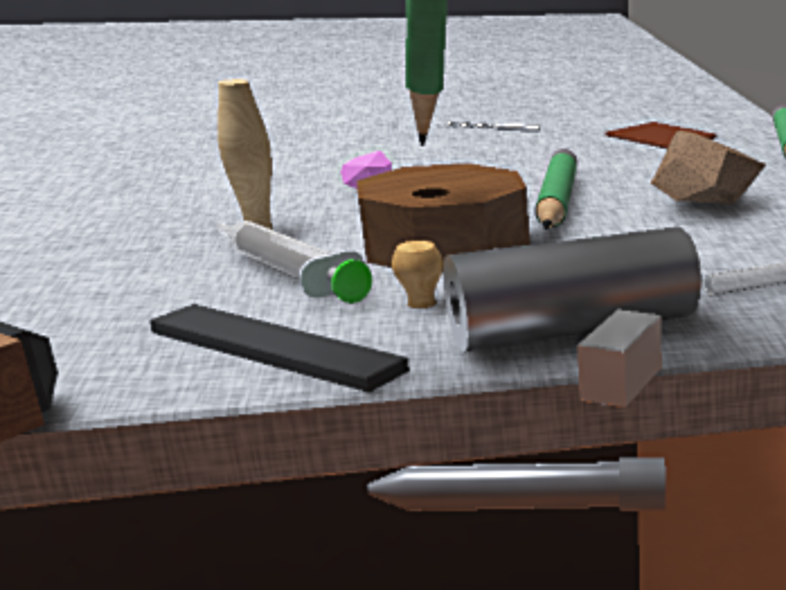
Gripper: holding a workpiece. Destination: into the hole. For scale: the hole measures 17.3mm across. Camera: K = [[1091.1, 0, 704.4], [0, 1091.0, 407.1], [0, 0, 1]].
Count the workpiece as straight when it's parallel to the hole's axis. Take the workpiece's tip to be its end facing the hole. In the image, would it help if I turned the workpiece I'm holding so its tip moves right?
Yes
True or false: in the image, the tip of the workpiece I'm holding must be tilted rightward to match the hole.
True
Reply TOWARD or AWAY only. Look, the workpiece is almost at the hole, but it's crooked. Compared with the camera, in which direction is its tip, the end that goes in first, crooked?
AWAY
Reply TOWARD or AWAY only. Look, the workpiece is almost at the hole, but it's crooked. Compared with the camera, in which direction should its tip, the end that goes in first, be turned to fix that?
TOWARD
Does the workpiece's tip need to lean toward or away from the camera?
It needs to lean toward the camera.
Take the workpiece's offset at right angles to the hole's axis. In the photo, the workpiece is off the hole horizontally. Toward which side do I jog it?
The right side
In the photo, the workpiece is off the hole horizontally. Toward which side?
The left side
